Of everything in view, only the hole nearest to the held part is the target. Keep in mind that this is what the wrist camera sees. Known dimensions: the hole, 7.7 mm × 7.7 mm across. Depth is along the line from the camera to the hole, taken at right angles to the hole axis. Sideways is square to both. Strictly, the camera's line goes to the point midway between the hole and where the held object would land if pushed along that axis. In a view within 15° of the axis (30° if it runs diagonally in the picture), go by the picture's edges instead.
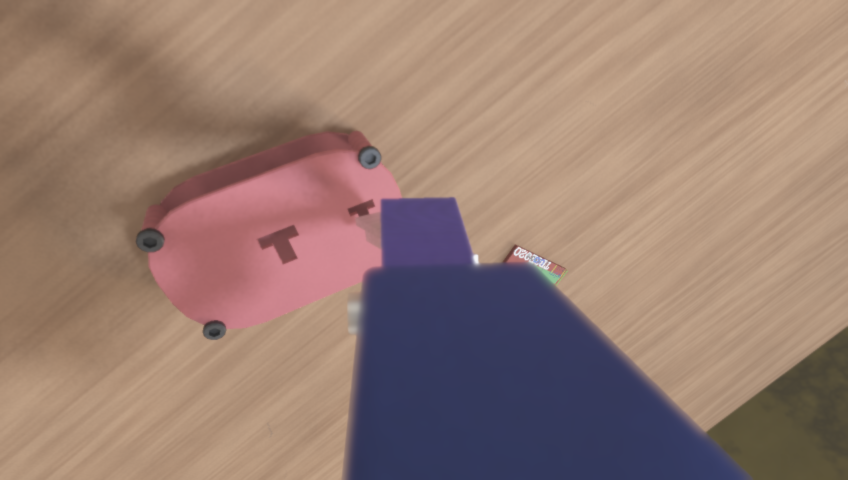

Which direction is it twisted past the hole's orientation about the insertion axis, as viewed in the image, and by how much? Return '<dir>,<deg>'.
clockwise,14.2
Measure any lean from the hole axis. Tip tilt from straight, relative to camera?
8.4° away from the camera.
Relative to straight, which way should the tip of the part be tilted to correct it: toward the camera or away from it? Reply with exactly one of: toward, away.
toward
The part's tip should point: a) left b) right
b
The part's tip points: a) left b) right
a
